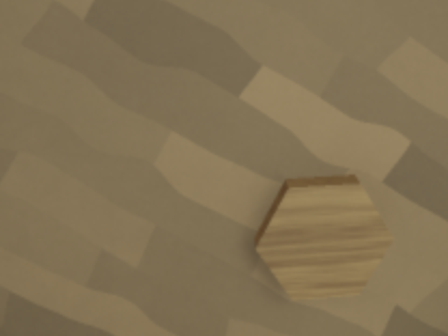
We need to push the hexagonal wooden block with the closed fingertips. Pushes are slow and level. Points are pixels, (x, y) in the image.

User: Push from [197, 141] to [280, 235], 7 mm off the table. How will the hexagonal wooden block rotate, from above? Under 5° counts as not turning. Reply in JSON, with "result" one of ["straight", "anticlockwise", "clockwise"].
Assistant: {"result": "anticlockwise"}
